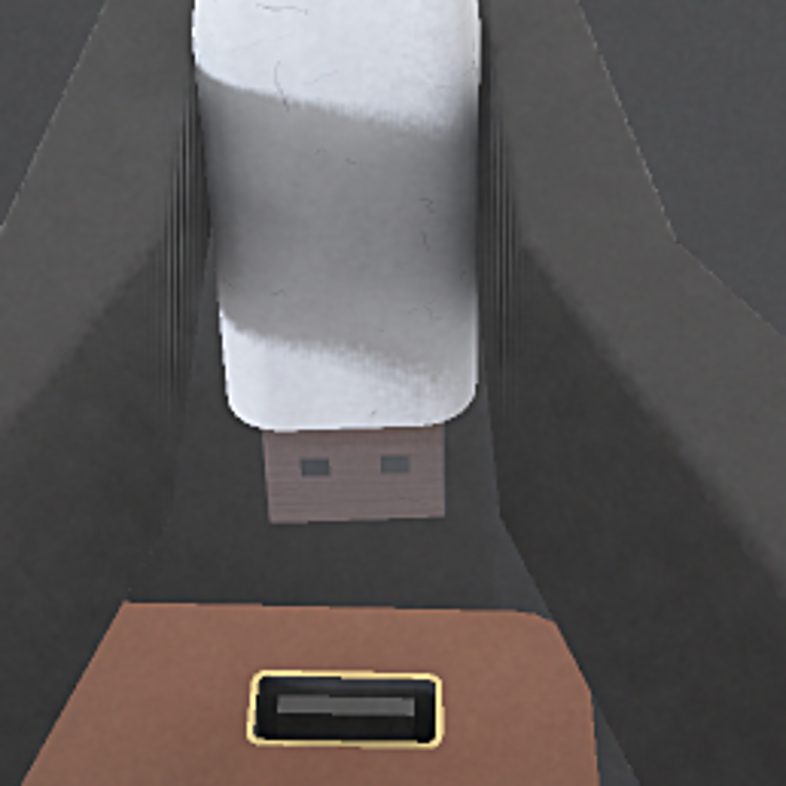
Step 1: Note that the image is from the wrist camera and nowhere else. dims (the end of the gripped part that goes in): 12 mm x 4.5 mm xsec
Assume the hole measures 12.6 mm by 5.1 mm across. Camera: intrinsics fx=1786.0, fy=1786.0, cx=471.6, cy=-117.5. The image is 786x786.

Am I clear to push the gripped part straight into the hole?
Not yet. Swing the gripped part's rear end 3° right and 5° away from the camera, pivoting on its tip. Move the gripped part 5.8 mm towards the camera. Then slide it straight in.
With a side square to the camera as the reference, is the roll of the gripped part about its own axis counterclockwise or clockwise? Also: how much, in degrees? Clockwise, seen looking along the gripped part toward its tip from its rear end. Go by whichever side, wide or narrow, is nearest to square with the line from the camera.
clockwise, 2°
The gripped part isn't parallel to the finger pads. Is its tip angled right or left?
right
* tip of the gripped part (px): (357, 494)
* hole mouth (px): (346, 709)
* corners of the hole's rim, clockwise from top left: (258, 675), (436, 679), (436, 743), (252, 739)
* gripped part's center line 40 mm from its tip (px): (337, 30)
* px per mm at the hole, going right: 14.3
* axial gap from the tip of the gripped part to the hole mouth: 14.4 mm
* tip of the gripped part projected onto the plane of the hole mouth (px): (352, 639)
